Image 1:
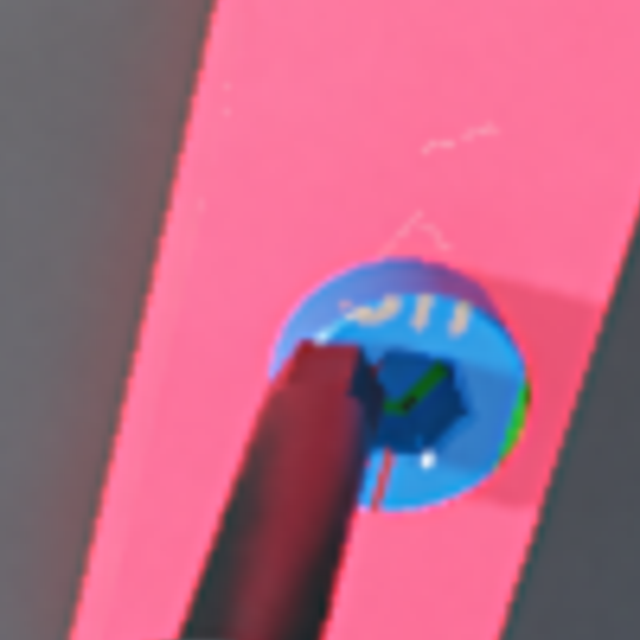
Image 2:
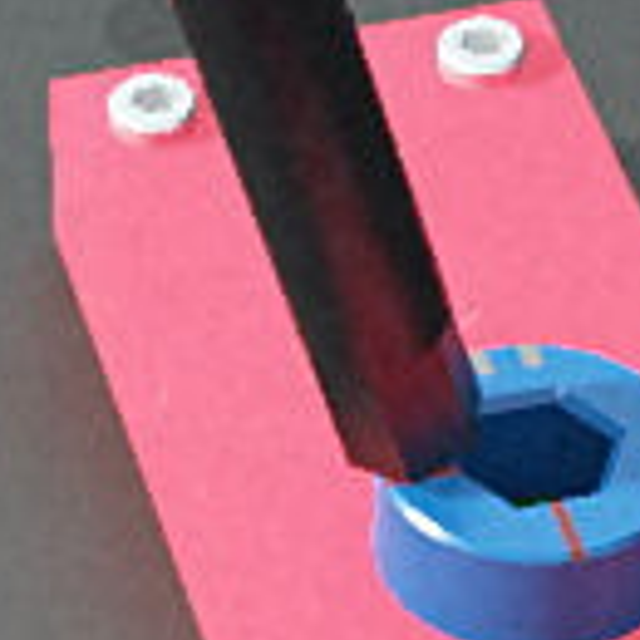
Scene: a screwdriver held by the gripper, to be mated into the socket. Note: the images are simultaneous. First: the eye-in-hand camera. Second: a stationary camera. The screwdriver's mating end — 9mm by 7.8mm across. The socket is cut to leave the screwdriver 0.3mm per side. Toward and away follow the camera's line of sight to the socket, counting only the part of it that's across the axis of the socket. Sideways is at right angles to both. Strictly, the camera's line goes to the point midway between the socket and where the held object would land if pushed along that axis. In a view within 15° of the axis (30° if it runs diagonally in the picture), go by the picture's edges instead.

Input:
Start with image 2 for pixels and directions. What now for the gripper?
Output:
Swing the screwdriver's back end 15° right and 5° to the far side, pivoting on its tip. Turn it 10° clockwise, as seen from its back end. Move the screwdriver 7 mm right and 1 mm to the far side. Then guide it straight in.
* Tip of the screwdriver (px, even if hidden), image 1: (327, 386)
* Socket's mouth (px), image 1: (407, 409)
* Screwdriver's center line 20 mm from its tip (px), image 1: (294, 496)
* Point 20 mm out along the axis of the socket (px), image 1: (460, 534)
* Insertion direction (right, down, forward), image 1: [0.03, -0.51, 0.86]
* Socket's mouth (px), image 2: (536, 446)
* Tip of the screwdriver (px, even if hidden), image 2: (417, 435)
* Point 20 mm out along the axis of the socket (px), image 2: (551, 184)
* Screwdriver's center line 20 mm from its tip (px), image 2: (331, 200)
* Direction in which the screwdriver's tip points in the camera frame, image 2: [0.30, 0.60, 0.75]
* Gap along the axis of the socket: 1 mm
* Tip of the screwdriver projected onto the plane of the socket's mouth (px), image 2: (416, 450)
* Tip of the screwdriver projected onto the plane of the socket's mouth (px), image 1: (325, 379)
